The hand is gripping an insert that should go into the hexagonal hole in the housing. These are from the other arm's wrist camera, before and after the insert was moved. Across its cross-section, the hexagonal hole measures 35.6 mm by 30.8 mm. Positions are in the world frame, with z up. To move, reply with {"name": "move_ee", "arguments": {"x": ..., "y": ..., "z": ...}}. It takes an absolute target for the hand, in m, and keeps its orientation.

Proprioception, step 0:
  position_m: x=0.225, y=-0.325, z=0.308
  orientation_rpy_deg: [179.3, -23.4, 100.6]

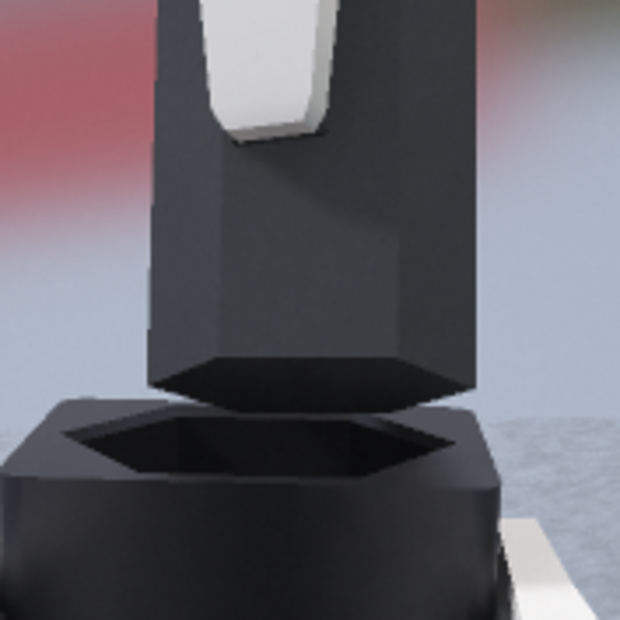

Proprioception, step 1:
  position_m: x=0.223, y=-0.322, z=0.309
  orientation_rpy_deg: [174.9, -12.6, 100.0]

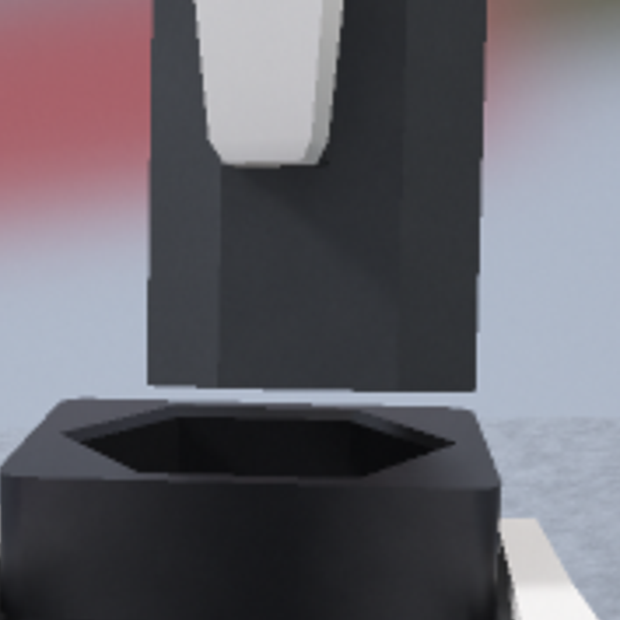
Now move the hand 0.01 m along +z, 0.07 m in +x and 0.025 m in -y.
{"name": "move_ee", "arguments": {"x": 0.293, "y": -0.347, "z": 0.319}}
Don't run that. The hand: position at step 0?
x=0.225, y=-0.325, z=0.308
